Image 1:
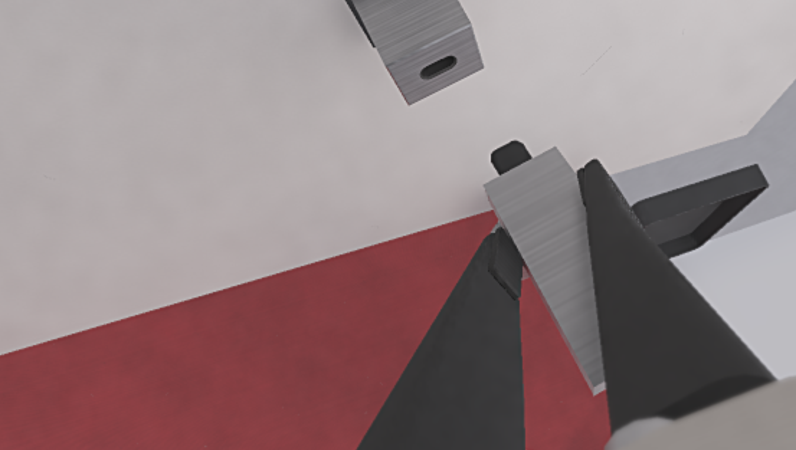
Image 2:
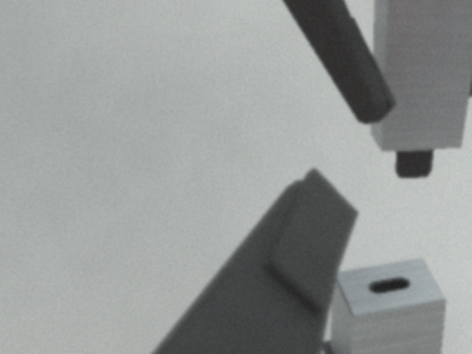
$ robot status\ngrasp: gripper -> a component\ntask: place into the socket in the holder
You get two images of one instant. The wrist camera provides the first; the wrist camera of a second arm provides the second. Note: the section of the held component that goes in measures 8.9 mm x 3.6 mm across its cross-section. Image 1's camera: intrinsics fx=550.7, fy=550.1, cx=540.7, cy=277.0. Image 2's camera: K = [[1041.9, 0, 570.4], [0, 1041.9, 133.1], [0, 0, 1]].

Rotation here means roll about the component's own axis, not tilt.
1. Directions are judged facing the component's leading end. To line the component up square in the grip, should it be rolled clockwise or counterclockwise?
clockwise
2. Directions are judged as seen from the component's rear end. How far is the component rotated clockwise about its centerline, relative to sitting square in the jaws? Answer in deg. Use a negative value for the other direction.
21
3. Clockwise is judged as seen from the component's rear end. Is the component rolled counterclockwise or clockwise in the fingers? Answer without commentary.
clockwise
